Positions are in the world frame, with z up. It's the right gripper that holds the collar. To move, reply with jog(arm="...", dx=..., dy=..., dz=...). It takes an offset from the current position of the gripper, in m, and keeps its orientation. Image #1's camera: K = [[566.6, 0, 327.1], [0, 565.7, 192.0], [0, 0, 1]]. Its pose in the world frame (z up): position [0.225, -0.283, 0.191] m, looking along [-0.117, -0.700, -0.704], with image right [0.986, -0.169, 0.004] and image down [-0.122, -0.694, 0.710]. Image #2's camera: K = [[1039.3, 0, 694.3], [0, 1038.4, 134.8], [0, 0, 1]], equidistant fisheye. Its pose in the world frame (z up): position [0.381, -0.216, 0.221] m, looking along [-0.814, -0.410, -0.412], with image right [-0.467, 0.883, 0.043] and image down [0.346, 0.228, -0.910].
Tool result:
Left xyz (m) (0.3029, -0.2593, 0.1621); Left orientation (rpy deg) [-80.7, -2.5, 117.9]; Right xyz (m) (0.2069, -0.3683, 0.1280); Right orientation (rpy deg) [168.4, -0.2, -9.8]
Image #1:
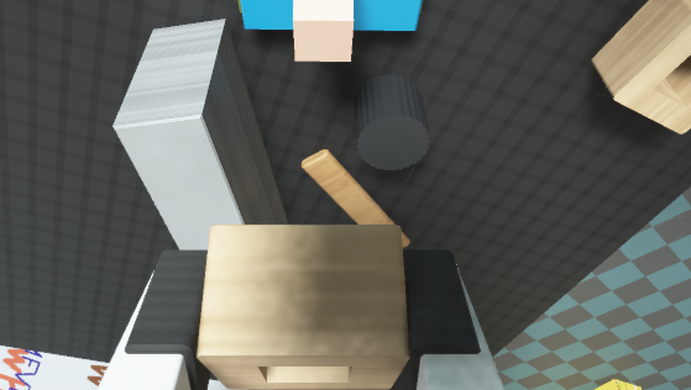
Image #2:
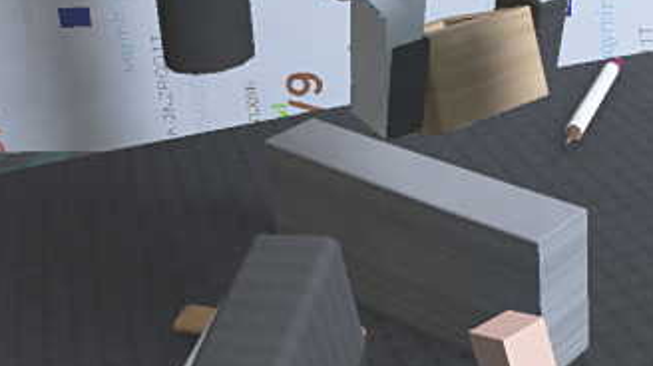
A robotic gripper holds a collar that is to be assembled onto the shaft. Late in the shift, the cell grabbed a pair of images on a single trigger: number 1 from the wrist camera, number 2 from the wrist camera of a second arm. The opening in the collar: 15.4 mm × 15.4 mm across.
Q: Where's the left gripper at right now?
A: (0.3029, -0.2593, 0.1621)
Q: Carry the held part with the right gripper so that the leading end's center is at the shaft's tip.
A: jog(arm="right", dx=0.0057, dy=0.0161, dz=-0.0516)
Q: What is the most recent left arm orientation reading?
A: [-80.7, -2.5, 117.9]
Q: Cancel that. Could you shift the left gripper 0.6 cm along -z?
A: jog(arm="left", dx=0.0000, dy=0.0000, dz=-0.0060)
